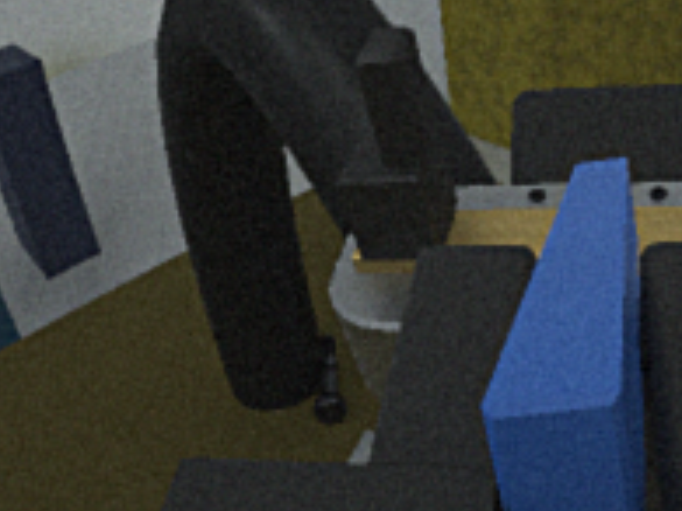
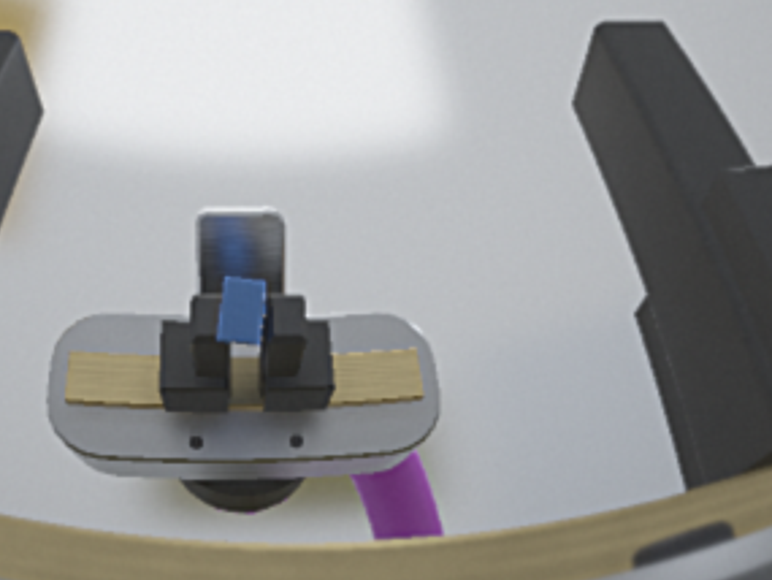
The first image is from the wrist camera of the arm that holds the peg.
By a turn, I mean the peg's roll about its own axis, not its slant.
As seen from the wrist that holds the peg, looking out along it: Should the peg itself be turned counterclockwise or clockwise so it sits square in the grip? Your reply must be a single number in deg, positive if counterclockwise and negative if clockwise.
-8

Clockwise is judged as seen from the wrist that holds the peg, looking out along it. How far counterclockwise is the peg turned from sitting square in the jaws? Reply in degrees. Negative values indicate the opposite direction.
8

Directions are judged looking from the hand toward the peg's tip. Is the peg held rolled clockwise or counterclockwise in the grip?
Counterclockwise

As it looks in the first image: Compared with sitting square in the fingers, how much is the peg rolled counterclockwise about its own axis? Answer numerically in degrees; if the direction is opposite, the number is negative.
8

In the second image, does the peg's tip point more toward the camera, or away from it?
Toward
